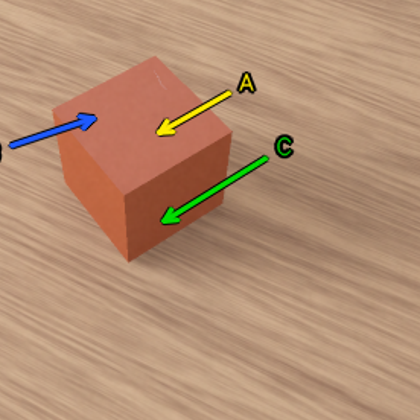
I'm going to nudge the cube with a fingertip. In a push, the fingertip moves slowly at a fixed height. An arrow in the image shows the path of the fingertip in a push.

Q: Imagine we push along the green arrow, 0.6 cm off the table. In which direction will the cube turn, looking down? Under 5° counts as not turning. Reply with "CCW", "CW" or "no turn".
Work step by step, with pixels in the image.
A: The push goes from (265, 158) to (164, 221).
In the image, it goes mostly left.
The center of mass is at (141, 158). Projected to the push's height, it's at (142, 185).
The push's line passes below the center of mass.
Pushing left, below the center of mass, turns it clockwise.
Answer: CW
